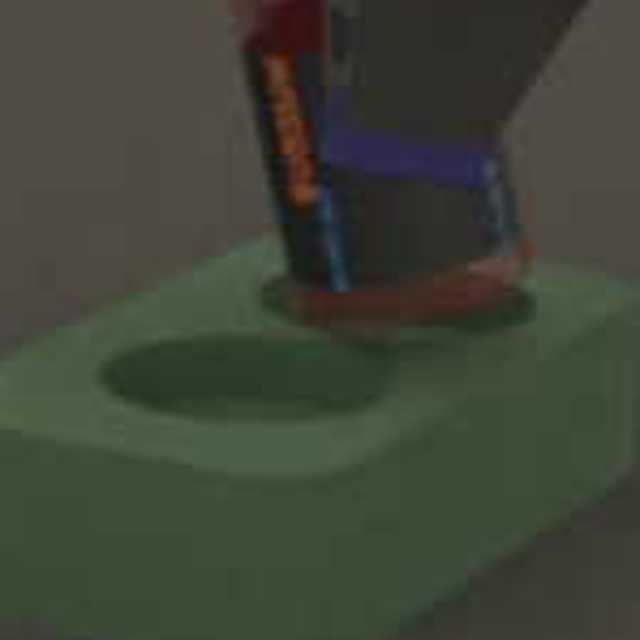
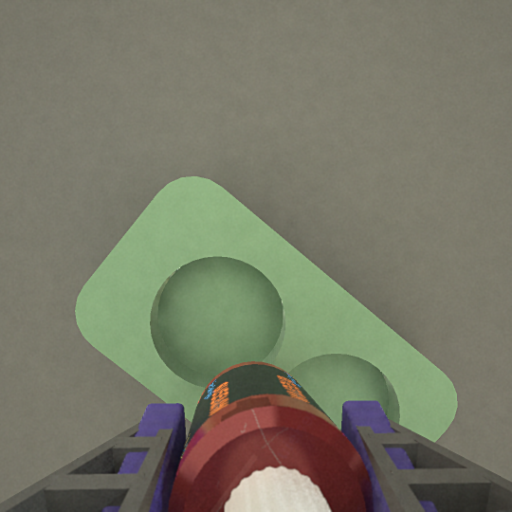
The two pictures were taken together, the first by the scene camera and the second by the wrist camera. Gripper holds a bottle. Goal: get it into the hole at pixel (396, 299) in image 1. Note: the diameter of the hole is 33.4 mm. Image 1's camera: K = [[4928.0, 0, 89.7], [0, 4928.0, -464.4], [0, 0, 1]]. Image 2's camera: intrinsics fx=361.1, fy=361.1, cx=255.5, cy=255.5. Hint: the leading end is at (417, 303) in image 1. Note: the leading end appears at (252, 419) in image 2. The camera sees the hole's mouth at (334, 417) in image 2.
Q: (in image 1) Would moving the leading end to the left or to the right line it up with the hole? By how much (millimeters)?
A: 2.4 mm left
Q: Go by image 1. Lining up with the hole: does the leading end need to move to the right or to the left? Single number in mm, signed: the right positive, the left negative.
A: -2.4
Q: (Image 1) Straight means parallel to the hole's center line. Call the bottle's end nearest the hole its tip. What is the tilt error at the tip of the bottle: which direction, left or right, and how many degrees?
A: Right, 13°
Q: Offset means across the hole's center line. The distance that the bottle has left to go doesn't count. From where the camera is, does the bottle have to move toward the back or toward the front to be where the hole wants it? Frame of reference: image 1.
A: back
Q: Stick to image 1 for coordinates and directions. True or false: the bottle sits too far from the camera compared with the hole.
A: False
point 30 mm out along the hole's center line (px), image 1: (403, 50)
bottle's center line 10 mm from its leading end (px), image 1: (399, 218)
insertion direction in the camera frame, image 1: [-0.02, 0.99, 0.12]
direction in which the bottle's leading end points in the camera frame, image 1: [0.21, 0.97, 0.09]
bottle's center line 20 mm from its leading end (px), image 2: (260, 454)
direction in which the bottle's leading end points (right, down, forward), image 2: [-0.08, 0.13, 0.99]
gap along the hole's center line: 5.5 mm
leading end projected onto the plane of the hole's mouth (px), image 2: (252, 407)
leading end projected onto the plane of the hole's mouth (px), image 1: (415, 350)
